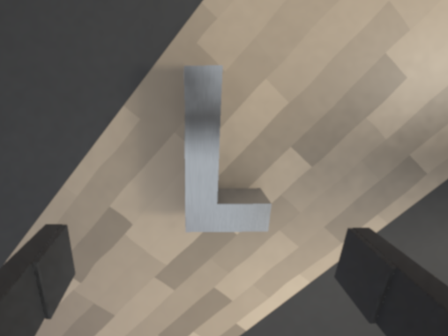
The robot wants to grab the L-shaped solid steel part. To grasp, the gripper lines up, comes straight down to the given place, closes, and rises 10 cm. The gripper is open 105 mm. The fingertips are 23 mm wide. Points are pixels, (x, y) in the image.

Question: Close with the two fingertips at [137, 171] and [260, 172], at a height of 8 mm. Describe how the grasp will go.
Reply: It's held firmly, and lifts cleanly.
